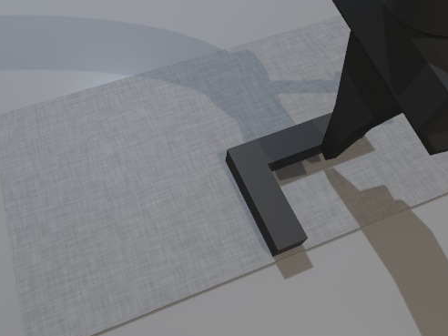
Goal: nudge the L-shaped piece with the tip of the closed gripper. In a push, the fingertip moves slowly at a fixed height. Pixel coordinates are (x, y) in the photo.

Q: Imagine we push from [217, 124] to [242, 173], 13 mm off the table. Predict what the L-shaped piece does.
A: It slides, and turns counterclockwise by about 20° (seen from above).
